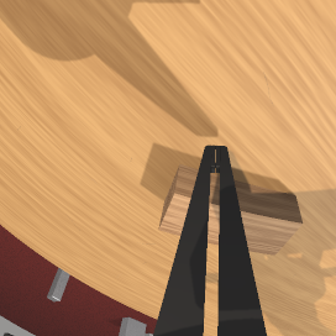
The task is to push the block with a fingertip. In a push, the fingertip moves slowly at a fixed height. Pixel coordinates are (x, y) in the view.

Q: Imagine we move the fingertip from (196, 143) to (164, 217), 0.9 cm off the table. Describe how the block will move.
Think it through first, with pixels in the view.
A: In the view, it goes mostly down.
The center of mass is at (230, 214).
The push's line passes left of the center of mass.
Pushing down, left of the center of mass, turns it counterclockwise.
Answer: It slides, and turns counterclockwise by about 40° (seen from above).
